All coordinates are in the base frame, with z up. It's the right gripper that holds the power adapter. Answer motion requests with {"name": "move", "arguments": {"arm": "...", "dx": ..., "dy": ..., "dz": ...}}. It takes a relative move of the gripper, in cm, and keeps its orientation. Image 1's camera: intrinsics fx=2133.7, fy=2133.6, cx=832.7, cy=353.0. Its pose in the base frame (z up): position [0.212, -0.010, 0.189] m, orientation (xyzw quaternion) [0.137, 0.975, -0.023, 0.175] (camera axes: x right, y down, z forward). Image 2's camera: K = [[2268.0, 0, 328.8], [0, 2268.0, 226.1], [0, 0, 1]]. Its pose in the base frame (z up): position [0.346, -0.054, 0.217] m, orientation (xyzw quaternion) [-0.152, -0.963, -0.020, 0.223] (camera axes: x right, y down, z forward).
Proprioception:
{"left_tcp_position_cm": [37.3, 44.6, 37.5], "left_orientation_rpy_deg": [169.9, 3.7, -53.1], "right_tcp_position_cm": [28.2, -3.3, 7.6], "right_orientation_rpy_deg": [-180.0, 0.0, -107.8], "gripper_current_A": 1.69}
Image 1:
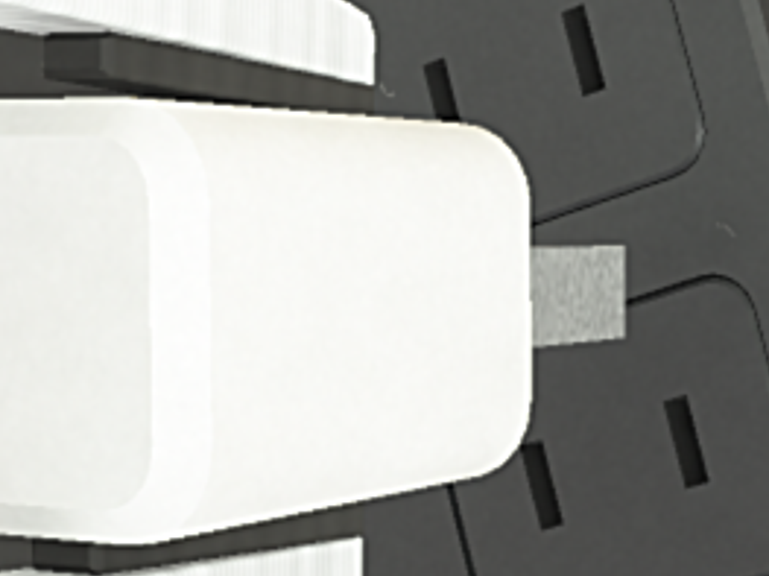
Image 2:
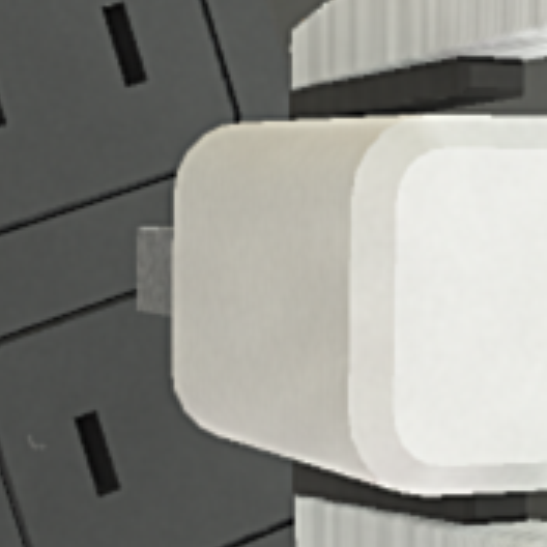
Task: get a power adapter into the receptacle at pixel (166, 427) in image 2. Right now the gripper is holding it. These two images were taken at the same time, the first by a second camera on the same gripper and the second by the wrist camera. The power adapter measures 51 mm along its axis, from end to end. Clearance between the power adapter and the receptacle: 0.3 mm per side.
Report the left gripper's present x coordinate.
37.3
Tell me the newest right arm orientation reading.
[-180.0, 0.0, -107.8]
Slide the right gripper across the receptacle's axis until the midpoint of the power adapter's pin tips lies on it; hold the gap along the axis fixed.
{"name": "move", "arguments": {"arm": "right", "dx": 0.4, "dy": 1.2, "dz": 0.0}}
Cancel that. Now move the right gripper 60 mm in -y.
{"name": "move", "arguments": {"arm": "right", "dx": 0.0, "dy": -6.0, "dz": 0.0}}
